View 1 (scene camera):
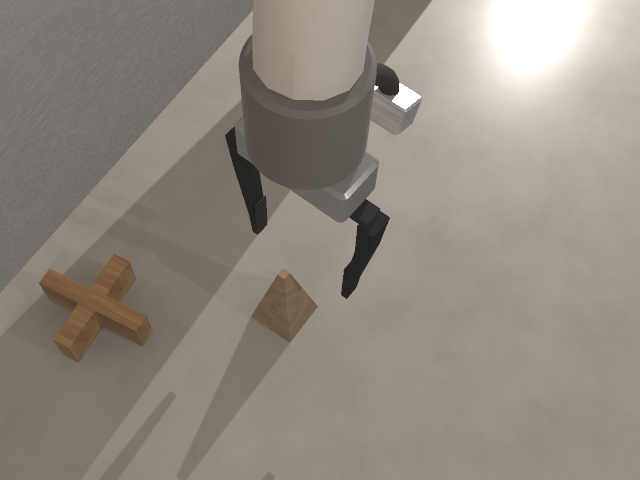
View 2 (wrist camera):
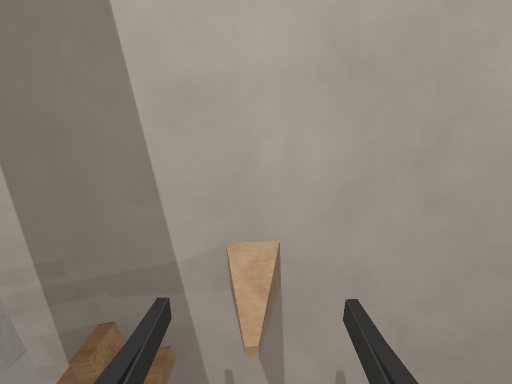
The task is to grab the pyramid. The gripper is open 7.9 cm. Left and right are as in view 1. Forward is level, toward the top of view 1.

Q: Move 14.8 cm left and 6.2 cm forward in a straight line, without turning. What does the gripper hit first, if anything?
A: The pyramid
